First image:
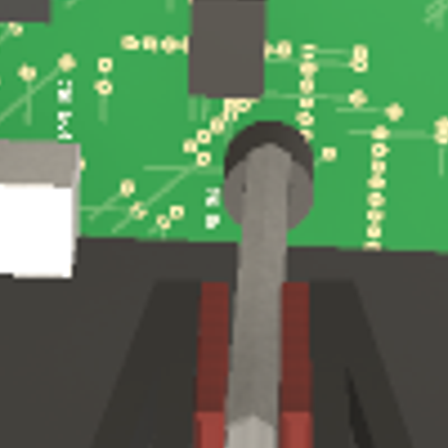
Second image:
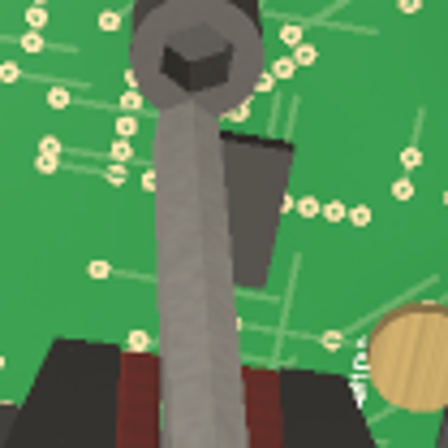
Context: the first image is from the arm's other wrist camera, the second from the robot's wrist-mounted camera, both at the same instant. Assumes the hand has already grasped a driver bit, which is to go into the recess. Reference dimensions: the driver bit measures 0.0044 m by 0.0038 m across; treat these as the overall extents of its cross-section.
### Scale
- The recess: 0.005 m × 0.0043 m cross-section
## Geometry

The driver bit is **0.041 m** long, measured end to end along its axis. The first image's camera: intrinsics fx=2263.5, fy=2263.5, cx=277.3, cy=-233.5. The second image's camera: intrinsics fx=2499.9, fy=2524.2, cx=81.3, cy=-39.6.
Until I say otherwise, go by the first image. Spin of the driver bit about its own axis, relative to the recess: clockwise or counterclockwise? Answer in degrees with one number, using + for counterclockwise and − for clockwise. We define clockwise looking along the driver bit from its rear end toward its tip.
0
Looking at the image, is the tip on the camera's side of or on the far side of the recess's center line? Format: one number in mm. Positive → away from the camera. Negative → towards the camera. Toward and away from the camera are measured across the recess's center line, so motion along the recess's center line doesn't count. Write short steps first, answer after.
The first image: tip at [269, 162], recess at [268, 194]
The second image: tip at [186, 130], recess at [197, 58]
Let g be the gap along the axis, d the offset away from the first image's camera, and s the offset to the right in the first image
s ≈ 0.0 mm
In the first image it looks -2.8 mm out along the axis: 0.51 g + 0.86 d = -2.8
In the second image it looks 4.4 mm out along the axis: 0.38 g - 0.91 d - 0.18 s = 4.4
Solving: g = 1.6 mm, d = -4.2 mm
Answer: -4.2
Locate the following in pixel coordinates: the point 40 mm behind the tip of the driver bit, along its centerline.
[250, 435]
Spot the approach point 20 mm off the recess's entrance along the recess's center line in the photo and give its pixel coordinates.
[264, 319]
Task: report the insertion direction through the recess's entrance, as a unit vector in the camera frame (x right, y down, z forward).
[0.01, -0.34, 0.94]
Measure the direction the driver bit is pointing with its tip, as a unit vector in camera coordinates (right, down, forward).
[0.03, -0.34, 0.94]
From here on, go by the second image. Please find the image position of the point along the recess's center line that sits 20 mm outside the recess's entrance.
[201, 198]
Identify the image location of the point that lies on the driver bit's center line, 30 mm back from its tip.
[200, 377]
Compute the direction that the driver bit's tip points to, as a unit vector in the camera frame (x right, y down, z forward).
[0.01, -0.35, 0.93]
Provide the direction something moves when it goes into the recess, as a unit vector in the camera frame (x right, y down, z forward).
[0.03, -0.35, 0.94]
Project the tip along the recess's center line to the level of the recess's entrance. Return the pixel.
[185, 120]
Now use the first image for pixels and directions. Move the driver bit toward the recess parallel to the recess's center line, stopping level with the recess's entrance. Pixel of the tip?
[269, 153]
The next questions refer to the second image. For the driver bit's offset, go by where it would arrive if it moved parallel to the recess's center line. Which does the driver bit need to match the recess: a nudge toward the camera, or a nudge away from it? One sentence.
It needs a nudge toward the camera.
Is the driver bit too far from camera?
Yes
